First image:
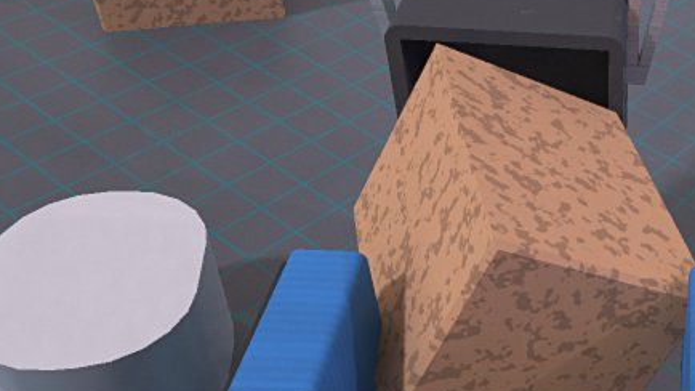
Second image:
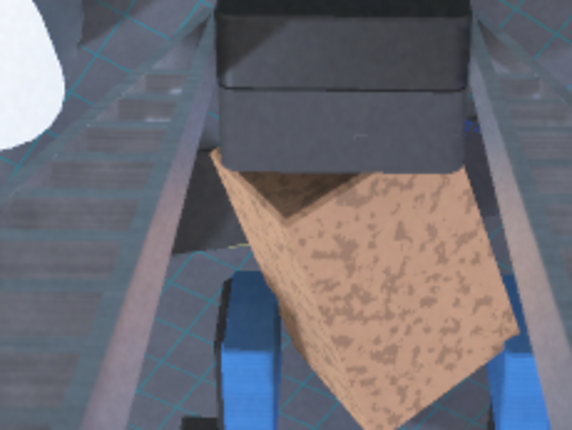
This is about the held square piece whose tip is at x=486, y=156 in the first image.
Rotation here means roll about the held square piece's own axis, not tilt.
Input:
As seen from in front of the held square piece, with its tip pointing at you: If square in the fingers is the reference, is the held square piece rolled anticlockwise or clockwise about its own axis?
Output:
anticlockwise

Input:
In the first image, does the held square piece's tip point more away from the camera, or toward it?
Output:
away
